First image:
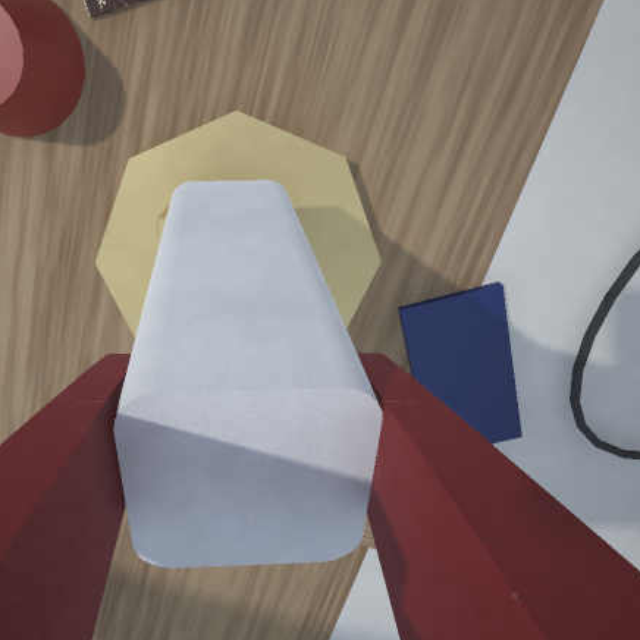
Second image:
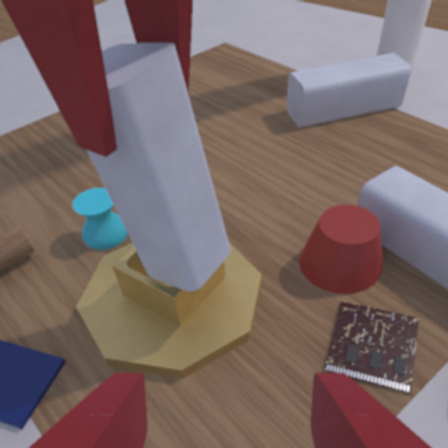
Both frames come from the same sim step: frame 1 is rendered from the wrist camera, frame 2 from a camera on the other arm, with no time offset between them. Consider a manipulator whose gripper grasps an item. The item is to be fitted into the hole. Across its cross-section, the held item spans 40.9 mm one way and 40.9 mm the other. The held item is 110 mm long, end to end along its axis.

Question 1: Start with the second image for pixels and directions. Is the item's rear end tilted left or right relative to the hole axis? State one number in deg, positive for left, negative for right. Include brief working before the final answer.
Tip at [188, 261]
50 mm back along its center line: [161, 190]
If it were straight, that would be at [177, 191]
The difference has a component of 14.7 px left
At about 1.96 px/mm, that's 14.7 / 1.96 = 7.5 mm
Its rear end leans asin(7.5 / 50) = 9° that way, so its tip points right
So: +9

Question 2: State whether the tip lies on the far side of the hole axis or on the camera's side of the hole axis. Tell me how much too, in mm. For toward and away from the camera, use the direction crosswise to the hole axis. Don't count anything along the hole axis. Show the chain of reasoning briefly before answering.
The second image: tip at [188, 261], hole at [167, 256]
The first image: tip at [230, 235], hole at [224, 281]
Let g be the gap along the axis, d the offset away from the second image's camera, and s the offset to the right in the second image
s ≈ 12.2 mm
In the second image it looks -5.3 mm out along the axis: 0.73 g + 0.69 d - 0.02 s = -5.3
In the first image it looks 0.1 mm across the axis (right is positive): -0.6 d - 0.8 s = 0.1
Solving: g = 8.6 mm, d = -16.4 mm
So: Camera's side, 16.4 mm

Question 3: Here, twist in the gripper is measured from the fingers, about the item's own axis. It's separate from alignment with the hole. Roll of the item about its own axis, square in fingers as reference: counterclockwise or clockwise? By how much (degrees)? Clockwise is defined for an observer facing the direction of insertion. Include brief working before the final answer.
Across its tip, its midline runs from [168, 283] to [208, 239]
Square in the fingers, that would run from [168, 283] to [208, 239]
So it's rolled about 0°
So: 0°

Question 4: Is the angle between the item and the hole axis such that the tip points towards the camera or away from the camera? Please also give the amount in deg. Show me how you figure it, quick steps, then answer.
Tip at [188, 261]
50 mm back along its center line: [161, 190]
If it were straight, that would be at [177, 191]
The difference has a component of 4.9 px away from the camera
At about 1.18 px/mm, that's 4.9 / 1.18 = 4.2 mm
Its rear end leans asin(4.2 / 50) = 5° that way, so its tip points towards the camera
So: Towards, 5°
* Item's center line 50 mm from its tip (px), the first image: [235, 304]
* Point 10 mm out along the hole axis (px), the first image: [223, 290]
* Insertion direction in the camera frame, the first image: [0.01, -0.31, 0.95]
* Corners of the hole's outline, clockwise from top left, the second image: [122, 264], [163, 226], [213, 248], [172, 290]
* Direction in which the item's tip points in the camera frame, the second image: [0.22, 0.64, 0.74]
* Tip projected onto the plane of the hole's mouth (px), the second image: [190, 270]
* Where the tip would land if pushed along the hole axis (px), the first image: [230, 230]

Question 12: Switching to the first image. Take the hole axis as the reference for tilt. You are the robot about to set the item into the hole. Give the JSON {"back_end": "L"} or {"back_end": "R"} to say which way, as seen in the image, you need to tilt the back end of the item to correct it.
{"back_end": "L"}
